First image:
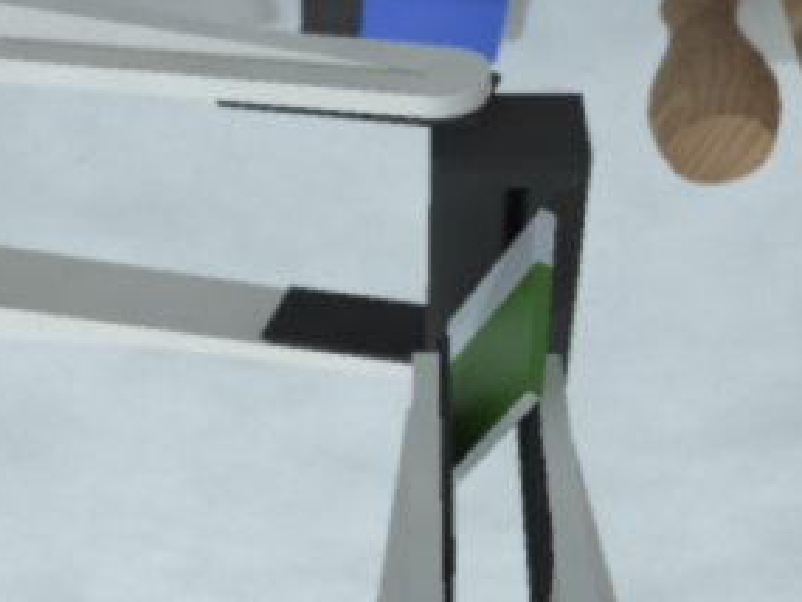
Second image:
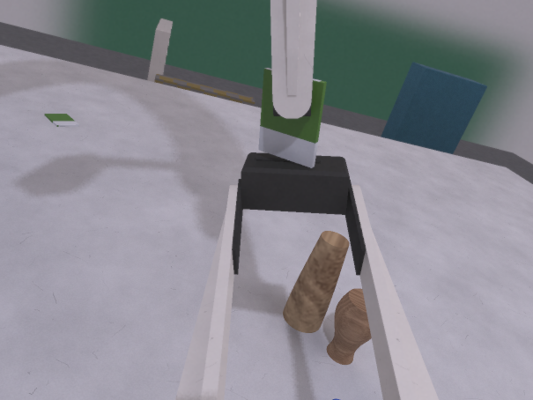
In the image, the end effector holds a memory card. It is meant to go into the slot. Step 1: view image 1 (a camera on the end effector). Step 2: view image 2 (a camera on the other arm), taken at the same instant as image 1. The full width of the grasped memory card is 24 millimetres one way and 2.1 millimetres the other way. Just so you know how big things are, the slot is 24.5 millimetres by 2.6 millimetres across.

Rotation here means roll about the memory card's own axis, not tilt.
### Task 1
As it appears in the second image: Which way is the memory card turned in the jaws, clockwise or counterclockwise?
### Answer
clockwise
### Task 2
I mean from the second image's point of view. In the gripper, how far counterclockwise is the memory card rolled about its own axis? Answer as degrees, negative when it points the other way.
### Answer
-28
